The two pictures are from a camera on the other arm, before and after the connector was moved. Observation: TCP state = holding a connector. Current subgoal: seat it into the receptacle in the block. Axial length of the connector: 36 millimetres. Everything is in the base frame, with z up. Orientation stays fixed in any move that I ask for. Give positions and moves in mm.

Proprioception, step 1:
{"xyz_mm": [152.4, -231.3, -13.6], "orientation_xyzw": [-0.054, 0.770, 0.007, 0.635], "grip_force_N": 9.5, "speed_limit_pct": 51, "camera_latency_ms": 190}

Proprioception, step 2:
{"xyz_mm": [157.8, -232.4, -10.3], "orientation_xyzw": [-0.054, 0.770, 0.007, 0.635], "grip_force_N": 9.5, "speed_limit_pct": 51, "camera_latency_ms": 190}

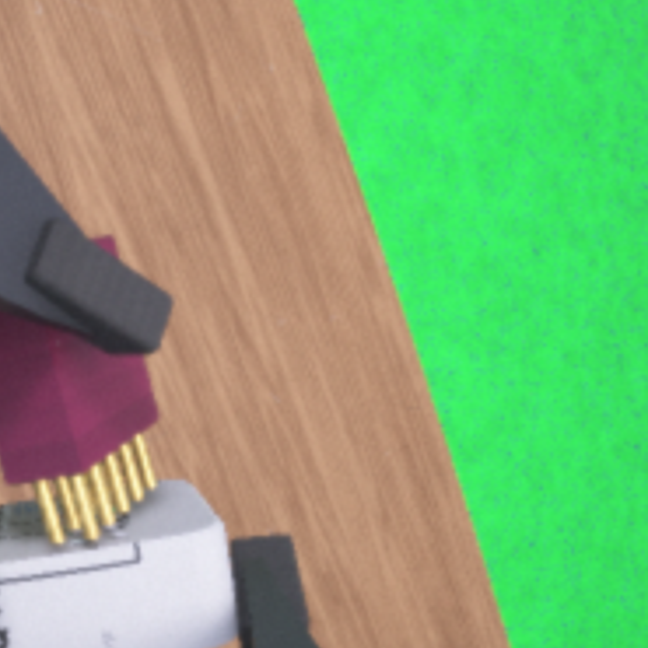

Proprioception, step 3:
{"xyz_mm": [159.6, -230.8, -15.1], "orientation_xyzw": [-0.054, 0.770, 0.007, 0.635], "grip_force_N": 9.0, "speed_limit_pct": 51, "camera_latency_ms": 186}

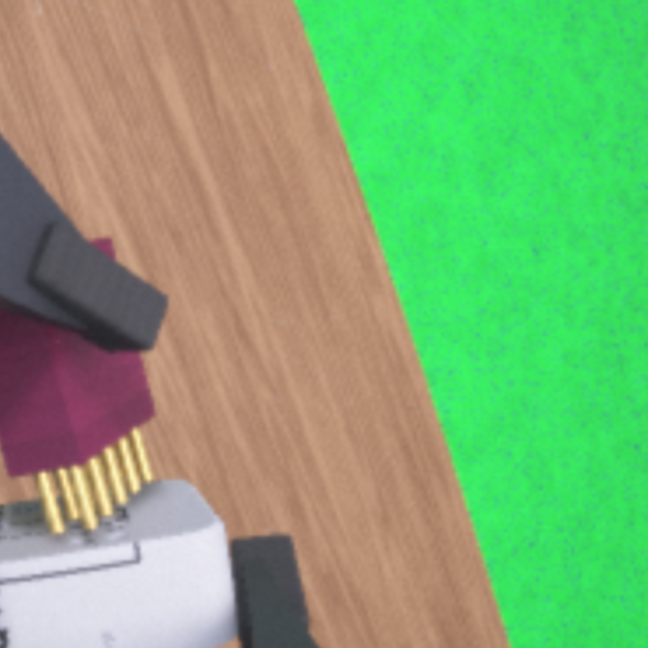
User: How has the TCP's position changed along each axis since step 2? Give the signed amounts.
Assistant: [1.8, 1.6, -4.8]
